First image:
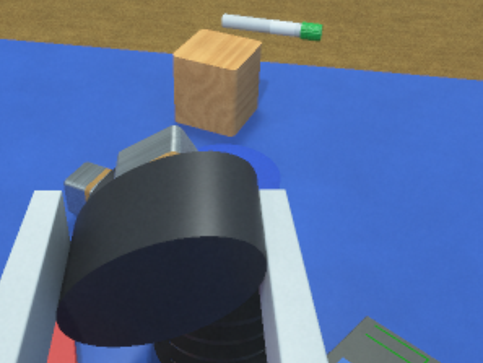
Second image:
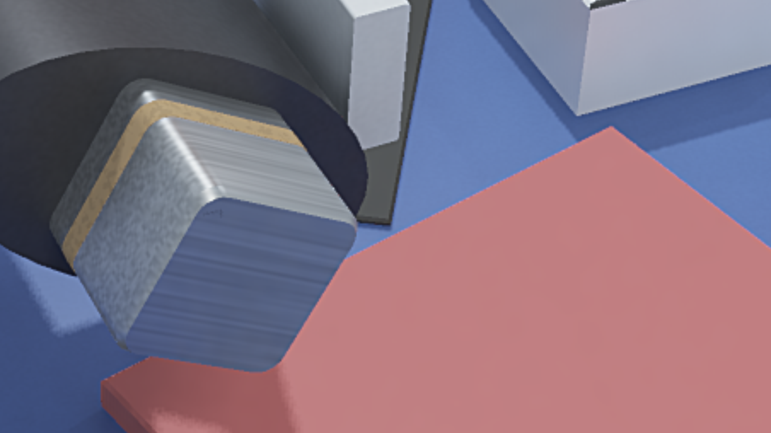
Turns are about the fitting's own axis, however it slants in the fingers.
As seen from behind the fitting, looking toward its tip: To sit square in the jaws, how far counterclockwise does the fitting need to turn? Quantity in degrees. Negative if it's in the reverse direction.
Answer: -31
